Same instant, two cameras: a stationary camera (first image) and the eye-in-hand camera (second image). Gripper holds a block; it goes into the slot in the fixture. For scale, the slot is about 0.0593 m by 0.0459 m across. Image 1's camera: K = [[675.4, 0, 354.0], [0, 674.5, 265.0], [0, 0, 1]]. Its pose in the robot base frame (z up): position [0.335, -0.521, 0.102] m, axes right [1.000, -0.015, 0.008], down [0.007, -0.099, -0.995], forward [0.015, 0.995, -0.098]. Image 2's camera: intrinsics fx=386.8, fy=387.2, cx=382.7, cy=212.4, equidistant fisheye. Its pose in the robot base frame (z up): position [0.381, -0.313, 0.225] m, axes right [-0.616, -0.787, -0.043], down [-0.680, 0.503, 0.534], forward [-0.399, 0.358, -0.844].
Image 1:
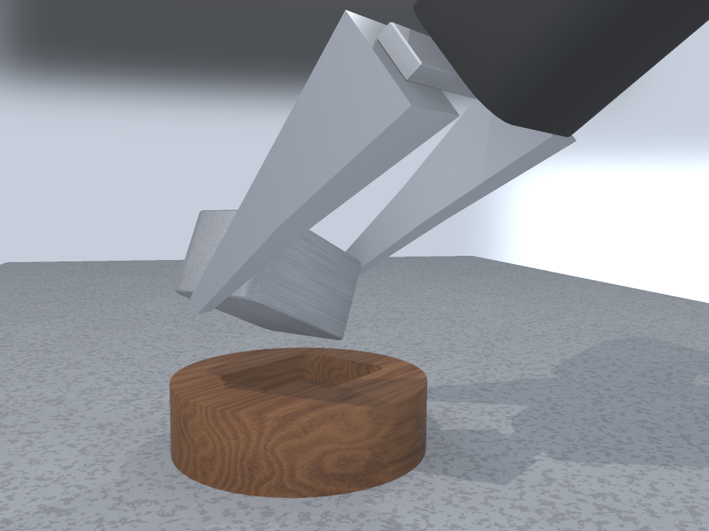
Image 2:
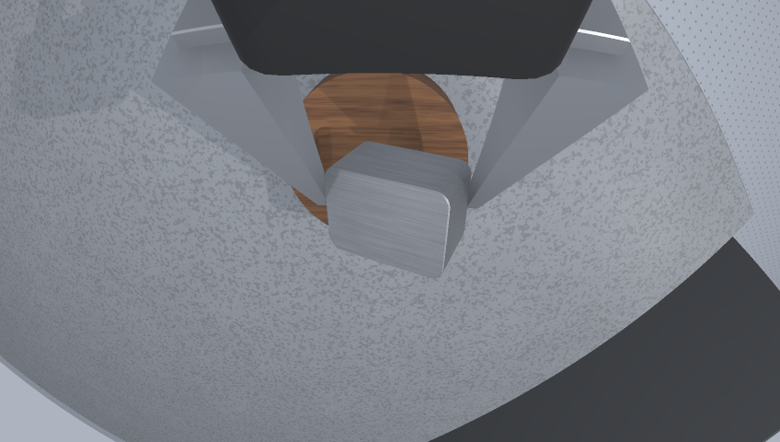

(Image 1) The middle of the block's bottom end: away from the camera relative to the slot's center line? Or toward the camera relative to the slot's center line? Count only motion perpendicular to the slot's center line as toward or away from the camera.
Toward
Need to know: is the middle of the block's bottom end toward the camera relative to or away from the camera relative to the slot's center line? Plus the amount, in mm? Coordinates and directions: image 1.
Toward, 17.0 mm
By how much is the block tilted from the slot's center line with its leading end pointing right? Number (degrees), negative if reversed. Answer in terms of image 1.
-15
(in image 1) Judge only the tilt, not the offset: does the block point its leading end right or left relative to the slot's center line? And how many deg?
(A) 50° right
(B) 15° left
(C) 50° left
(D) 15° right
B
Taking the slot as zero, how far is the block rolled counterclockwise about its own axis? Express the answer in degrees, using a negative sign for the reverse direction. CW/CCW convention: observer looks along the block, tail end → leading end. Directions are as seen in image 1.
0
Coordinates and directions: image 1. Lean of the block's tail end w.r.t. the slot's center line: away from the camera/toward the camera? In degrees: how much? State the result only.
Away, 19°
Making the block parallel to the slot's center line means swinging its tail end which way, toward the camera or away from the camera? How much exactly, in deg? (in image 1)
Toward, 19°
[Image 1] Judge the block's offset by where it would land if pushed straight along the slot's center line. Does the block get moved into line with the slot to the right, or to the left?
right
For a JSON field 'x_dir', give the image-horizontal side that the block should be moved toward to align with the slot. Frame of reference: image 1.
right
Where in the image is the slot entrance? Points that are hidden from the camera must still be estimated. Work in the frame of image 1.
[303, 372]
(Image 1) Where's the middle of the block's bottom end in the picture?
[261, 316]
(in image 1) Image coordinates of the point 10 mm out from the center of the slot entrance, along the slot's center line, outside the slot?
[303, 349]
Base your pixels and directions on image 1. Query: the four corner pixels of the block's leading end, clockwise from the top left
[169, 290], [252, 299], [347, 341], [268, 330]
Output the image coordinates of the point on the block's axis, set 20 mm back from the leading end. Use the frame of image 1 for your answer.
[274, 268]
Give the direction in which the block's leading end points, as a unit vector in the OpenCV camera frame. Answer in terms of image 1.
[-0.24, 0.94, -0.24]
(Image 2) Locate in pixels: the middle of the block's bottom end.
[411, 190]
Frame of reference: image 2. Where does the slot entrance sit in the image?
[367, 164]
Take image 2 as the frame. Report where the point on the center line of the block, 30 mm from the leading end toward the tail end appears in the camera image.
[385, 221]
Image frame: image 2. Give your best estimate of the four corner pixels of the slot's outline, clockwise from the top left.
[312, 126], [422, 127], [419, 201], [319, 199]
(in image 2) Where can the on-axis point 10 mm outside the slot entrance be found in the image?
[366, 172]
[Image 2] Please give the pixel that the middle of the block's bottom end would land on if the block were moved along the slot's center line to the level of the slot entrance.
[410, 167]
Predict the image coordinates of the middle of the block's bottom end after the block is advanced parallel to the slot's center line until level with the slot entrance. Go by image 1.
[261, 384]
